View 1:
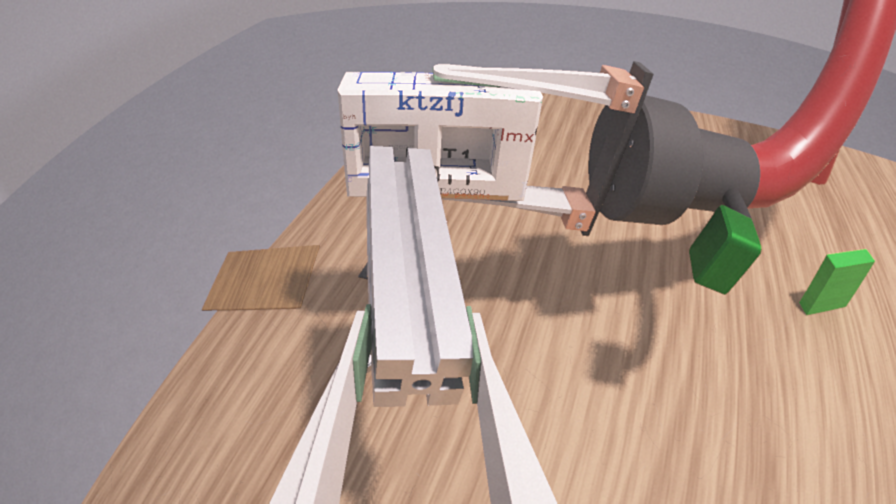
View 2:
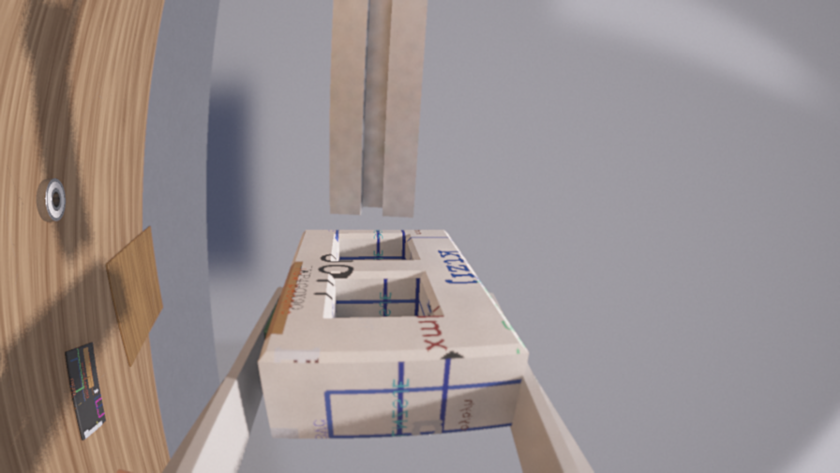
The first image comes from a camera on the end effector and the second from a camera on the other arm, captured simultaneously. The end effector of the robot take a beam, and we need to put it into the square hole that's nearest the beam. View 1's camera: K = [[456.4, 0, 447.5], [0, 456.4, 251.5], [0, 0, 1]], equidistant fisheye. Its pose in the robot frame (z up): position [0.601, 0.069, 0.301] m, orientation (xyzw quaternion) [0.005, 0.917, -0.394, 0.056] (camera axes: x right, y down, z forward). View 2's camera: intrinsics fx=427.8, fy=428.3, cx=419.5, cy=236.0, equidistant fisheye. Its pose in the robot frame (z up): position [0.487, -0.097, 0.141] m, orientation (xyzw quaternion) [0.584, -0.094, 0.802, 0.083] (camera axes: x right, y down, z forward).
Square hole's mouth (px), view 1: [386, 151]
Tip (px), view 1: [397, 172]
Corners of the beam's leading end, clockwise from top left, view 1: [370, 146], [430, 149], [422, 197], [366, 195]
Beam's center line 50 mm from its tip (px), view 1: [403, 236]
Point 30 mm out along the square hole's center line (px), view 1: [381, 182]
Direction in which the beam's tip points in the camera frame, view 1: [-0.14, -0.68, 0.72]
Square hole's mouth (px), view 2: [373, 245]
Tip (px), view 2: [374, 201]
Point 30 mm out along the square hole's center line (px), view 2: [375, 174]
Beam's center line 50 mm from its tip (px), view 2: [379, 70]
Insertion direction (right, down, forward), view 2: [-0.04, 0.95, 0.30]
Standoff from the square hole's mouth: 20.6 mm
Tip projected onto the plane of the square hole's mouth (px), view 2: [373, 251]
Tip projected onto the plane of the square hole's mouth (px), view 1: [399, 152]

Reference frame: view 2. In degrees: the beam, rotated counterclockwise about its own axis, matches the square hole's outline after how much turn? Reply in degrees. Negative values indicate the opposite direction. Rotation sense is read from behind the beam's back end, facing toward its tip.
7

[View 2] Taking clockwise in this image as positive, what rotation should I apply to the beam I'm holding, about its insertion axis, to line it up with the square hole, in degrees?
-7°

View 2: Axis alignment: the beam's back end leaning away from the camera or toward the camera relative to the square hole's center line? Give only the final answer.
Toward

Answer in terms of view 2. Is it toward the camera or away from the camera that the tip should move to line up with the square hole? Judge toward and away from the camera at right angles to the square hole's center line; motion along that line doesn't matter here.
Away

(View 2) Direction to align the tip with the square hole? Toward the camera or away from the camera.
Away

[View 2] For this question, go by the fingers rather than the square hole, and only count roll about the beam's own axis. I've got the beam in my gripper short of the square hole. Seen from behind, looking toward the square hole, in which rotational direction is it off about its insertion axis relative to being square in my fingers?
Clockwise

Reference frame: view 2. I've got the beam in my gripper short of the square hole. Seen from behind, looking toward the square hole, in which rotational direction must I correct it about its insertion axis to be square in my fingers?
Counter-clockwise
